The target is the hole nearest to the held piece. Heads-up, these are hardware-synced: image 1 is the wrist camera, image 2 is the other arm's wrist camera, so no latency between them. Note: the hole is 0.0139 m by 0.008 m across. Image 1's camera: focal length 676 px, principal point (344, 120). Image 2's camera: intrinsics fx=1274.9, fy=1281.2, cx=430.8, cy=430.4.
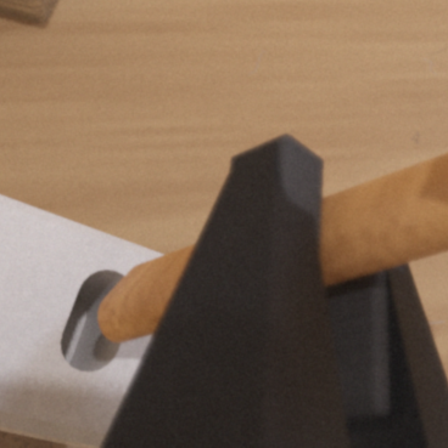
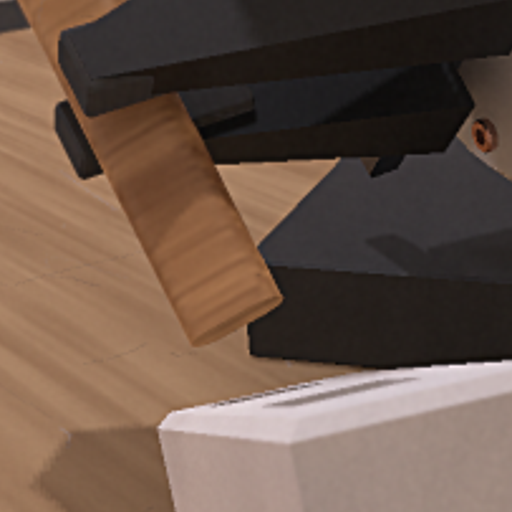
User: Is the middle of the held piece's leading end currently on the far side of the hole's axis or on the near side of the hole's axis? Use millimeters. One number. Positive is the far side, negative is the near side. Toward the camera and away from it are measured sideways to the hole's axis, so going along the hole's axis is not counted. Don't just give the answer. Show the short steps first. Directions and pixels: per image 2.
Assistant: Image 2: tip at (237, 321), hole at (268, 394)
Image 1: tip at (132, 301), hole at (99, 319)
Let g be the gap along the axis, d the offset away from image 2's camera, and s the offset to the right in image 2
s ≈ -1.8 mm
In image 2 it looks 9.0 mm out along the axis: 1.0 g + 0.04 d = 9.0
In image 1 it looks -0.9 mm across the axis (down is positive): 0.73 d + 0.68 s = -0.9
Solving: g = 9.0 mm, d = 0.4 mm
So: +0.4
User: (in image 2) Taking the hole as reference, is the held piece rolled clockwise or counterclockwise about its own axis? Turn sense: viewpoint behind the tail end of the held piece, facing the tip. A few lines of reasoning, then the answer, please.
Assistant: Across its tip, its midline runs from (193, 346) to (281, 296)
Matched to the hole, that would run from (190, 341) to (282, 303)
So it's rolled about 28° clockwise
So: Clockwise
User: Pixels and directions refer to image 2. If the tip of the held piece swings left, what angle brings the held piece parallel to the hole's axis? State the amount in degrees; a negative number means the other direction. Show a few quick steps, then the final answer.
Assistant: Tip at (237, 321)
30 mm back along its center line: (125, 101)
If it were straight, that would be at (182, 62)
The difference has a component of 65.4 px left
At about 8.67 px/mm, that's 65.4 / 8.67 = 7.5 mm
Its tail end leans asin(7.5 / 30) = 14° that way, so its tip points right
So: +14
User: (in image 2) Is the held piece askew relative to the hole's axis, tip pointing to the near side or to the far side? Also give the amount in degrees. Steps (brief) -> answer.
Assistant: If it were straight, the held piece would be seen about 91° from end-on
It's seen about 104° from end-on
Its tail end leans 104 - 91 = 13° to the far side, so its tip points to the near side
So: 13 degrees to the near side
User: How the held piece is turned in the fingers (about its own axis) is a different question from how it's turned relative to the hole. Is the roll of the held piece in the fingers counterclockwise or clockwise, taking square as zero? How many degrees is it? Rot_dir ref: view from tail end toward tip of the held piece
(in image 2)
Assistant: 30 degrees clockwise
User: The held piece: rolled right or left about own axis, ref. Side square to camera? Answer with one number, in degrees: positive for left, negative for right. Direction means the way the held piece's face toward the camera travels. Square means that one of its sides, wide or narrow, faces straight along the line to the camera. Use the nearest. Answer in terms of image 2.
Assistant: +13
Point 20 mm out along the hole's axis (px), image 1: (154, 302)
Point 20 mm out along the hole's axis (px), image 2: (232, 224)
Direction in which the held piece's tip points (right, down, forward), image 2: [0.46, 0.88, -0.10]
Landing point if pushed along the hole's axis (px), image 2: (253, 397)
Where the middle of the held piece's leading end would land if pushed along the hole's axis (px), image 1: (109, 309)
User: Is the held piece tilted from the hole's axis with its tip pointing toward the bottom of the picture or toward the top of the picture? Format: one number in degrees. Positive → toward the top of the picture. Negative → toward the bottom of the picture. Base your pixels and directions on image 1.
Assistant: 0
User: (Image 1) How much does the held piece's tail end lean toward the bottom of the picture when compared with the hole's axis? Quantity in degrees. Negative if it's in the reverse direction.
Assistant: 0
